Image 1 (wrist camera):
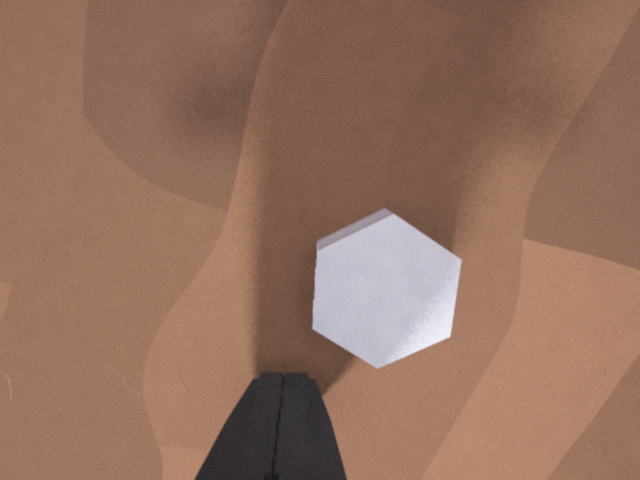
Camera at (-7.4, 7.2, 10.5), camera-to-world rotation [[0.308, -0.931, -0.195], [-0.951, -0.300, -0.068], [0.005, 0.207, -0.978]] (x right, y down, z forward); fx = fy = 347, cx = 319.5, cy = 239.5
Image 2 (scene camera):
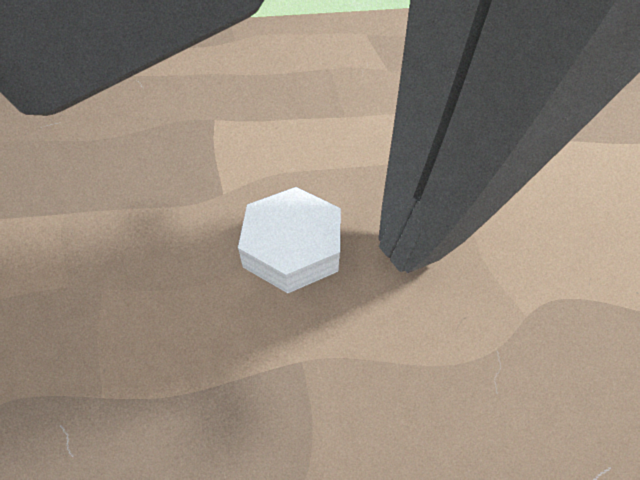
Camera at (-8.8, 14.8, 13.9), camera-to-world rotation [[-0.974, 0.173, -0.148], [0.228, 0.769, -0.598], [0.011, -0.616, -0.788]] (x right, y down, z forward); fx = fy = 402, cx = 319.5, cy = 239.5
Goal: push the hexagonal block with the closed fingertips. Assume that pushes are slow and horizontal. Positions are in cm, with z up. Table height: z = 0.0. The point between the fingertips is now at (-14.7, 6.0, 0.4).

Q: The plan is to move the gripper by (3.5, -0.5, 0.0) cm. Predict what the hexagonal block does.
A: It slides, and turns clockwise by about 5° (seen from above).
